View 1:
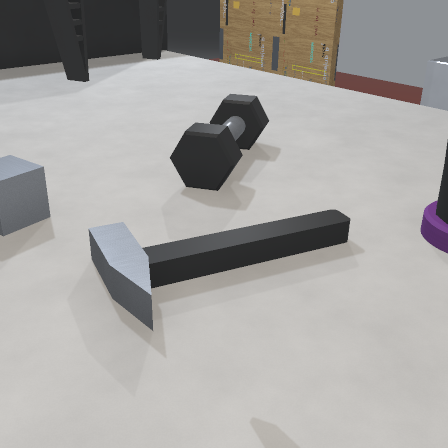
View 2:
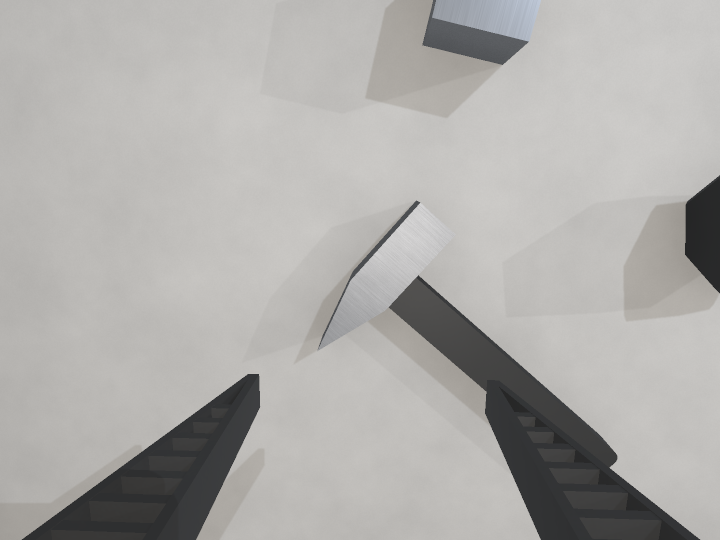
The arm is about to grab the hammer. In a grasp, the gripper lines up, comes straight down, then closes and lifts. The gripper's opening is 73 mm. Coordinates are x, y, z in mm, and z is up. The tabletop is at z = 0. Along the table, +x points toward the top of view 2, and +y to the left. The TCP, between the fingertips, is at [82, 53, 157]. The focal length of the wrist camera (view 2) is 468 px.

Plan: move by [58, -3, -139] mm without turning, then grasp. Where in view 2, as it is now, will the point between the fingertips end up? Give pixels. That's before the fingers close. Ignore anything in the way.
[380, 195]

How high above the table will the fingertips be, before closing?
18 mm

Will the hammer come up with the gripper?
No

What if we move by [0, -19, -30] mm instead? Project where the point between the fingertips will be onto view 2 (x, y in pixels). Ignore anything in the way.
[421, 358]

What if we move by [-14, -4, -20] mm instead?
[383, 403]
